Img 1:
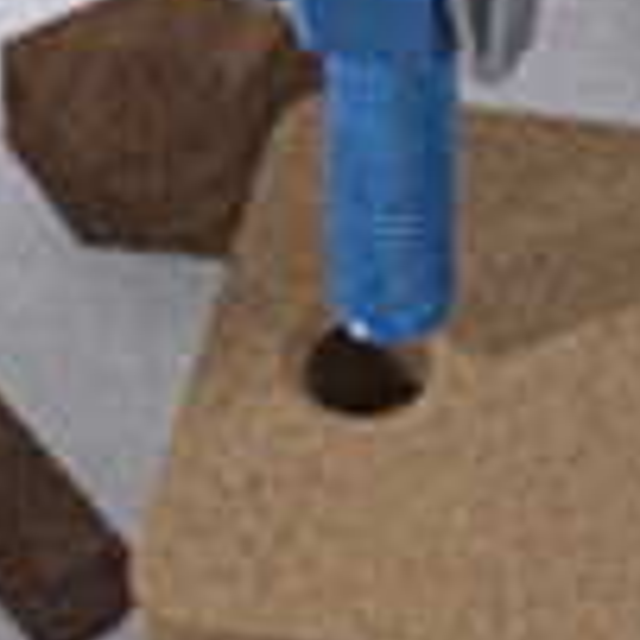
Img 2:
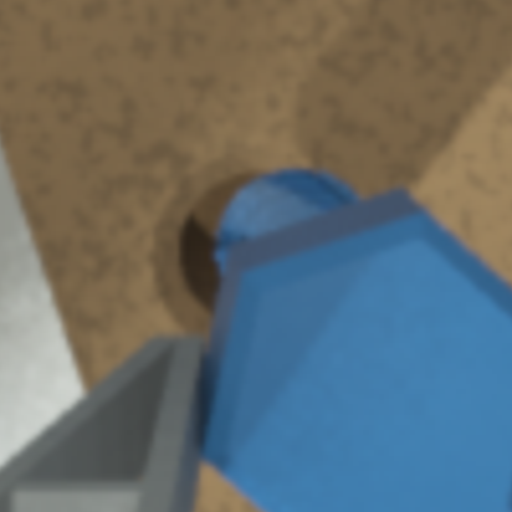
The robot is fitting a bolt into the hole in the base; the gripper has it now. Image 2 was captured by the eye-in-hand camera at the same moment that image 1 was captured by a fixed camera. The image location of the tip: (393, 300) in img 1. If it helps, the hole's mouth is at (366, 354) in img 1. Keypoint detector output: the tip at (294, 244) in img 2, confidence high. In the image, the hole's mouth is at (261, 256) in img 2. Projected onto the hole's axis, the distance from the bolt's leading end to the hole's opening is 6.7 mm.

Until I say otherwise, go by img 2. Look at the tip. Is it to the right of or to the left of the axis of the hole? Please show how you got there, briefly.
Tip at (294, 244), hole at (261, 256)
Gap along the axis ≈ 6.7 mm
Pushed straight in, it lands at (292, 225)
Its miss has a component of 31.5 px right
Scale that way ≈ 13.11 px/mm
Offset = 31.5 / 13.11 = 2.4 mm
Answer: Right
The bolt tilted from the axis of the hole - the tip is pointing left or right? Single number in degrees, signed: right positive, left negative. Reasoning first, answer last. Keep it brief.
Tip at (294, 244)
50 mm back along its center line: (381, 394)
If it were straight, that would be at (315, 442)
The difference has a component of 66.7 px right
At about 17.6 px/mm, that's 66.7 / 17.6 = 3.8 mm
Its back end leans asin(3.8 / 50) = 4° that way, so its tip points left
Answer: -4
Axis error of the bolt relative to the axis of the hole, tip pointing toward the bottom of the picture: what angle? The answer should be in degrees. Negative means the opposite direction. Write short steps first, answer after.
Tip at (294, 244)
50 mm back along its center line: (381, 394)
If it were straight, that would be at (315, 442)
The difference has a component of 46.1 px toward the top of the picture
At about 17.04 px/mm, that's 46.1 / 17.04 = 2.7 mm
Its back end leans asin(2.7 / 50) = 3° that way, so its tip points toward the bottom of the picture
Answer: +3
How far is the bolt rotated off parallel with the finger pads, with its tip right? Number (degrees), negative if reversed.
-7
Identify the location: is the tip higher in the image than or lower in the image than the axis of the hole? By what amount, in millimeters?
2.5 mm higher
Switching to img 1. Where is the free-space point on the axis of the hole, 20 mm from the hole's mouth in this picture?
(344, 216)
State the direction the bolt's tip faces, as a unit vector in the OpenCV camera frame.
[-0.09, 0.57, 0.81]
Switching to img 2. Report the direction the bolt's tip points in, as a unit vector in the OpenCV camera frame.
[-0.12, -0.10, 0.99]
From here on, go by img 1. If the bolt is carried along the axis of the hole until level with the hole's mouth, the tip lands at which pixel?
(400, 345)
